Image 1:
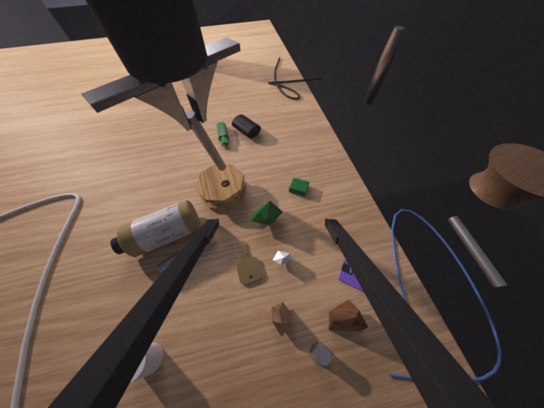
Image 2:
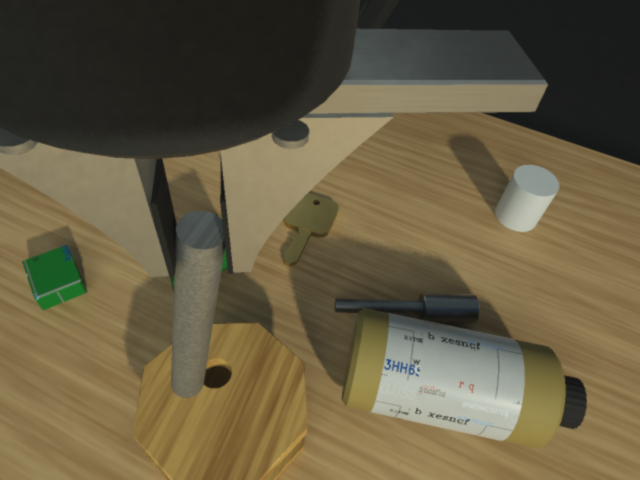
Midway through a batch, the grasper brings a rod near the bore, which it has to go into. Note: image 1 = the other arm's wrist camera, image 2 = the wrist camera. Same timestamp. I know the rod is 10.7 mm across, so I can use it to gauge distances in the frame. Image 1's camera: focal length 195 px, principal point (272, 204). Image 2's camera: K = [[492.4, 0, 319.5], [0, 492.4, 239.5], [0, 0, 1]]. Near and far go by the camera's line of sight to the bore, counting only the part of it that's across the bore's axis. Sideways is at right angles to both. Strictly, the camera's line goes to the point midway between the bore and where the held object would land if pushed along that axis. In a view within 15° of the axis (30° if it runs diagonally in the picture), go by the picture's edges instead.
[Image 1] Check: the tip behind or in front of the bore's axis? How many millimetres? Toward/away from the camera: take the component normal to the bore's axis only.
12.5 mm behind

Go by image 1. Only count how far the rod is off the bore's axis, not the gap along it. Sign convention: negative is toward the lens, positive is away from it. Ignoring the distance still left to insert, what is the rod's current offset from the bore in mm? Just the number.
12.5

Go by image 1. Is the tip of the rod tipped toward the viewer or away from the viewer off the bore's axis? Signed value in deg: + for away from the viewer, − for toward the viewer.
3

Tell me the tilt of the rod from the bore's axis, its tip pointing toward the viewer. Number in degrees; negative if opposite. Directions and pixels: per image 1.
-3

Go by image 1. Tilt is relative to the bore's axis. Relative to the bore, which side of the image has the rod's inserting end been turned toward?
Right

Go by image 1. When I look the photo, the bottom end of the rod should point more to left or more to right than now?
left
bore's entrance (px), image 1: (225, 183)
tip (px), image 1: (222, 167)
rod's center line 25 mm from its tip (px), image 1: (214, 154)
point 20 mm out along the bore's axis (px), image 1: (221, 173)
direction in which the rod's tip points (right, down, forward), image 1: [0.14, 0.42, 0.90]
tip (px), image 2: (187, 382)
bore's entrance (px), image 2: (215, 373)
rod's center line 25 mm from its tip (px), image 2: (190, 348)
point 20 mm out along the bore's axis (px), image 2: (210, 349)
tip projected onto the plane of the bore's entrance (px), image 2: (193, 401)
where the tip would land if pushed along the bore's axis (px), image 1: (225, 175)

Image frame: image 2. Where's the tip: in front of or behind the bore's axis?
in front

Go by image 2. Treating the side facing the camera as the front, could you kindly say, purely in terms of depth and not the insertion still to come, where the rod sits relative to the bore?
In front of it
